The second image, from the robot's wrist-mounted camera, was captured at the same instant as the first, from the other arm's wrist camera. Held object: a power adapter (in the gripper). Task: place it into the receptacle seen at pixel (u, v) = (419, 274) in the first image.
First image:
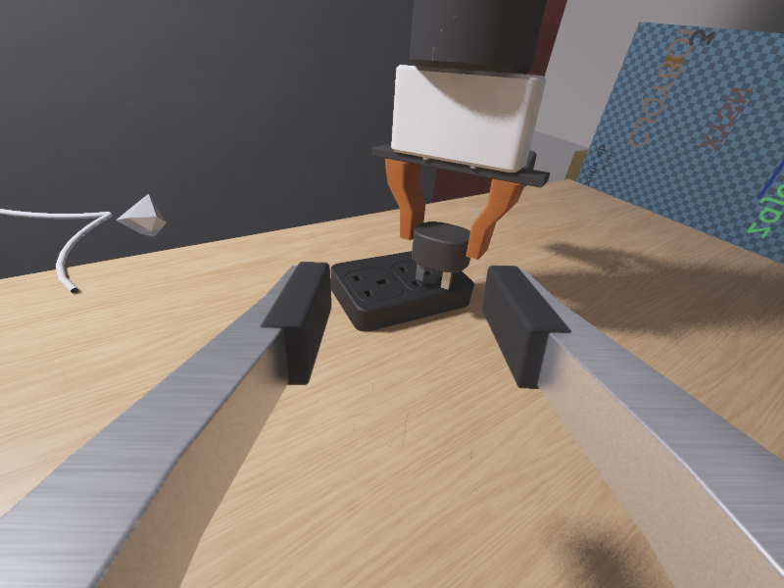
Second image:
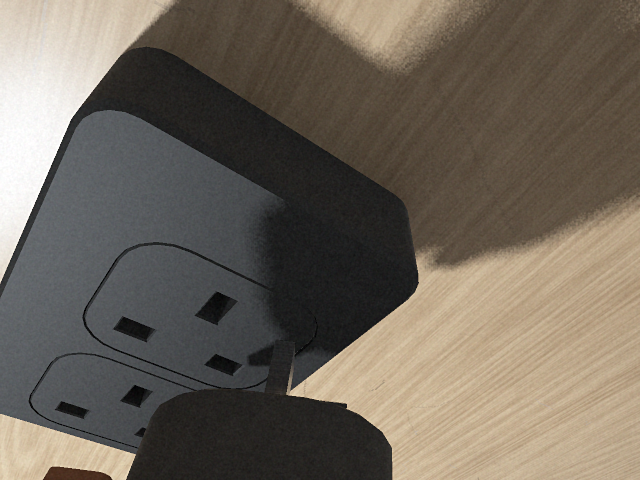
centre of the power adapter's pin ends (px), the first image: [437, 279]
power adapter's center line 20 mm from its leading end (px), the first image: [440, 256]
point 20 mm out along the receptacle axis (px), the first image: [422, 254]
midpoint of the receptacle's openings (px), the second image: [200, 327]
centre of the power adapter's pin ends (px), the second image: [284, 373]
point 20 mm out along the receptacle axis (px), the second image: [179, 413]
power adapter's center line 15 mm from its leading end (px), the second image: [273, 438]
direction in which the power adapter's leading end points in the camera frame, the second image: [0.10, -0.62, 0.78]
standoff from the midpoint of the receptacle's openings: 6.4 mm
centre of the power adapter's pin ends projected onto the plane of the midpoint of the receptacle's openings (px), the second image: [286, 349]
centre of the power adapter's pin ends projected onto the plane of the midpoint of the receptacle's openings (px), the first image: [435, 285]
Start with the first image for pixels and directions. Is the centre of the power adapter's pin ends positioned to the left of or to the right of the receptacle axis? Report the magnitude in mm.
15.4 mm right
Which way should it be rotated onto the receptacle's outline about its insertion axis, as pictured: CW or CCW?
CW
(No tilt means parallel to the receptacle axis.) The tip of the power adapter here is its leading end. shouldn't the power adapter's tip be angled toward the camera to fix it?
no
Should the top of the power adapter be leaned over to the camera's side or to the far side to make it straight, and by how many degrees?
To the camera's side, 4 degrees.
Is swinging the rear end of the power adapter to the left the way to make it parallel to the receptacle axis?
no
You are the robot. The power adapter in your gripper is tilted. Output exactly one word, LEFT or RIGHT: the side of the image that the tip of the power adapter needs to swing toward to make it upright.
LEFT
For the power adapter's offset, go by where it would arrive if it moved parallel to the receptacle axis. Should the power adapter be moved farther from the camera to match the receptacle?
Yes
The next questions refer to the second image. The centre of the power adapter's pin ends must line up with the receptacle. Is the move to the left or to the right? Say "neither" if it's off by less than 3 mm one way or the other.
left
